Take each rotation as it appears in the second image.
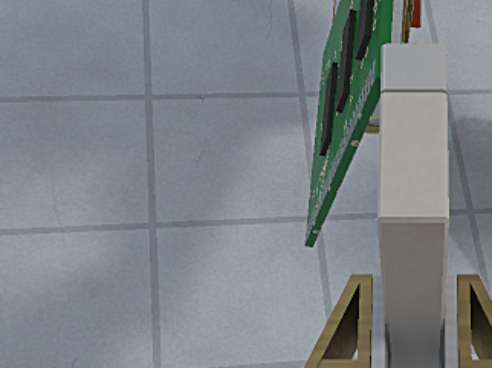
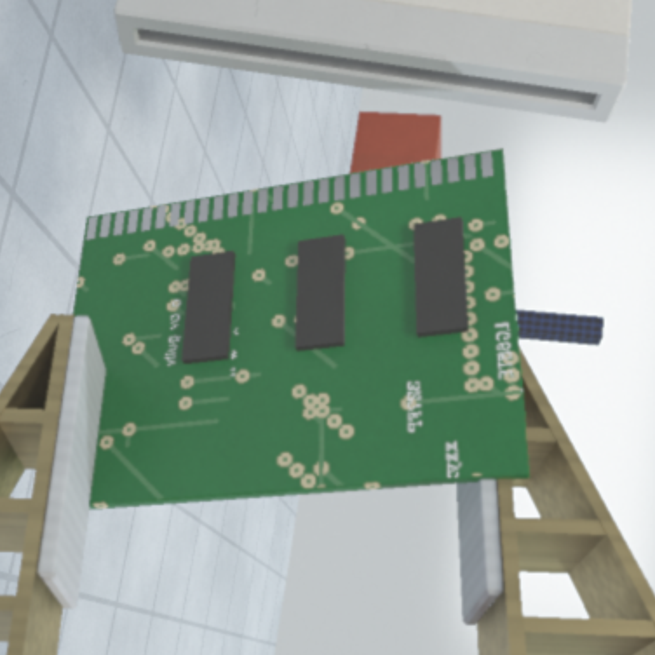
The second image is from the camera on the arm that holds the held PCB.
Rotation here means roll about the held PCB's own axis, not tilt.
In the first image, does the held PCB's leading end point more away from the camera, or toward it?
Toward

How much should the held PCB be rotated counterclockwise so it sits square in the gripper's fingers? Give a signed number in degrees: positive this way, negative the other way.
-17
